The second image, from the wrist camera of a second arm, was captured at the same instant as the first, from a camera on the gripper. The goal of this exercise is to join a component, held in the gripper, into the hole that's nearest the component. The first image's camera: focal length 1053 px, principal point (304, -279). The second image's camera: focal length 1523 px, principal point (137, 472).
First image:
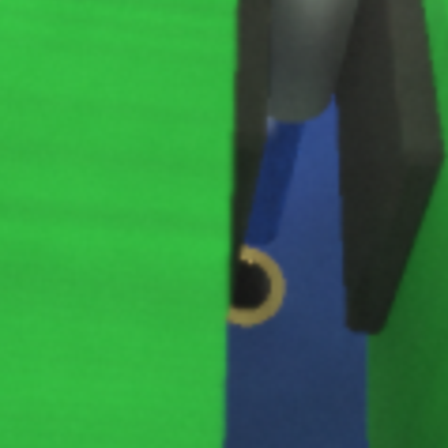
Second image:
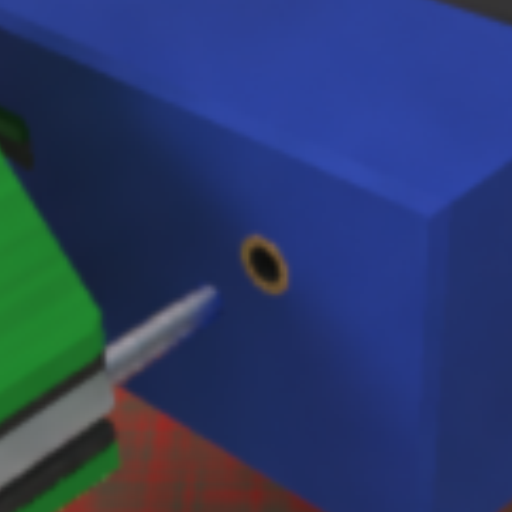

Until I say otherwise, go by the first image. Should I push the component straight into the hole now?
Yes. It's lined up and straight, so slide it straight in.
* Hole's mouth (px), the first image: (244, 285)
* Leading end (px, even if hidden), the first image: (254, 228)
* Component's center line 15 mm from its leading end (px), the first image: (281, 109)
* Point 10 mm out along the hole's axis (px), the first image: (260, 214)
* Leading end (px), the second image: (213, 297)
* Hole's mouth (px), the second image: (264, 264)
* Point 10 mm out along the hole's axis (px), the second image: (200, 308)
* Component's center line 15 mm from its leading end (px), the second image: (110, 367)
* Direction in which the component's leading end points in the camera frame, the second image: [0.72, -0.52, 0.46]
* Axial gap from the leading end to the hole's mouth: 8.1 mm
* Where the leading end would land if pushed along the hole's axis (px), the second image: (264, 263)
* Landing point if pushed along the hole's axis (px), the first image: (241, 285)
